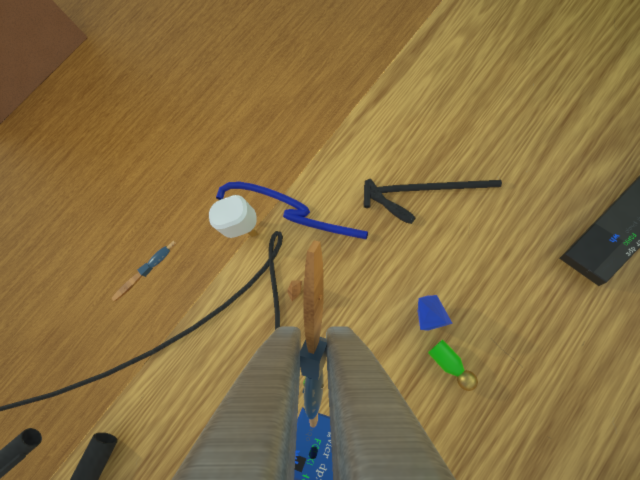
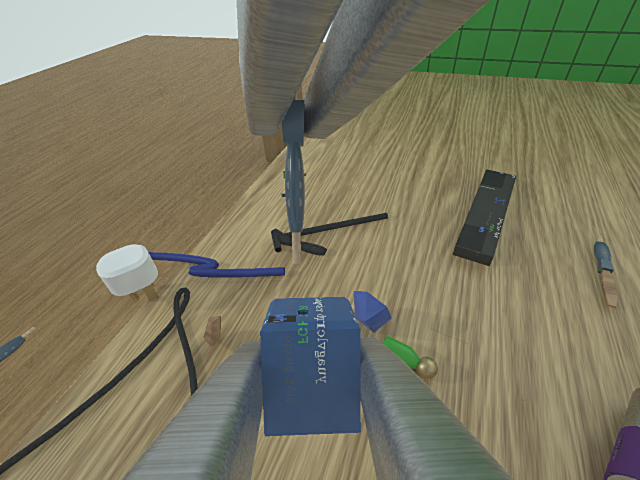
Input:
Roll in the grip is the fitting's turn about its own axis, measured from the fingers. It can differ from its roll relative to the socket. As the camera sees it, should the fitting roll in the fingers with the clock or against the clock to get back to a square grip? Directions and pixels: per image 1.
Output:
against the clock
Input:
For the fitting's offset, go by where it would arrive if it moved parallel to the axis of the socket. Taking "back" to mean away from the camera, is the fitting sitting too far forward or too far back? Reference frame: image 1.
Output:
too far back
